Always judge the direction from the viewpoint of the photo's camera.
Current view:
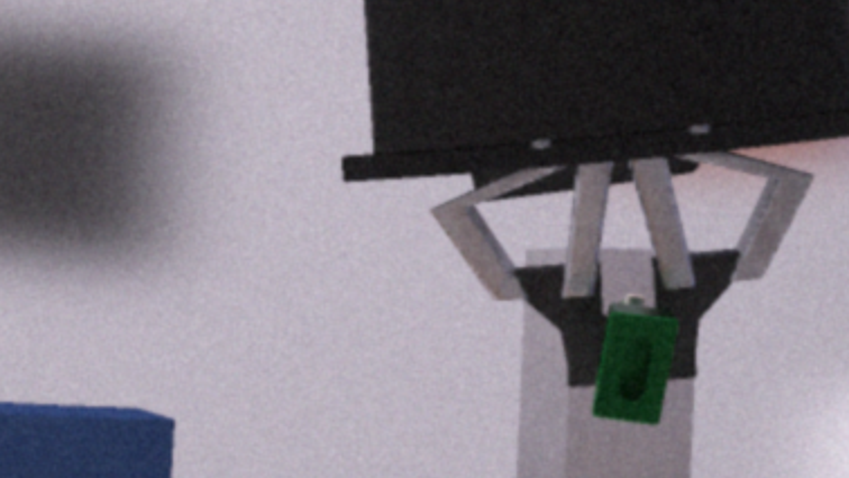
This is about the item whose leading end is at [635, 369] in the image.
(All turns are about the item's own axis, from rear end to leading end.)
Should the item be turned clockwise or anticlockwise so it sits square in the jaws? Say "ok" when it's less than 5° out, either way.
anticlockwise
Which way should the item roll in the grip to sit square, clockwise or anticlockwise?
anticlockwise
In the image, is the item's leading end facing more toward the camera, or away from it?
toward
